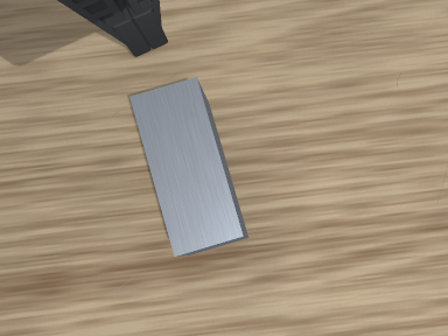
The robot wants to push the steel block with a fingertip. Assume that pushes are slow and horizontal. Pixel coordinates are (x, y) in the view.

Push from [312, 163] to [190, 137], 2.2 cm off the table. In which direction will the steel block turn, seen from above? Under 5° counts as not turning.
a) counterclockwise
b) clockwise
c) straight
a
